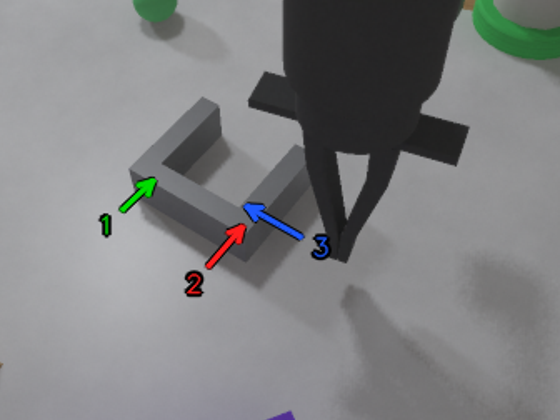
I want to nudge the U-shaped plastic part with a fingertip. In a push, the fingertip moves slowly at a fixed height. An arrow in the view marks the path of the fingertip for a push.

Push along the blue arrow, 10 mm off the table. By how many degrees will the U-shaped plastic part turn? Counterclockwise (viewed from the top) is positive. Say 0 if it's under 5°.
0

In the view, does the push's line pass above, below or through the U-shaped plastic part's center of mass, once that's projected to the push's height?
Through it

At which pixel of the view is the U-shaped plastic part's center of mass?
[214, 184]

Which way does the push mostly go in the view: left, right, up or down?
left
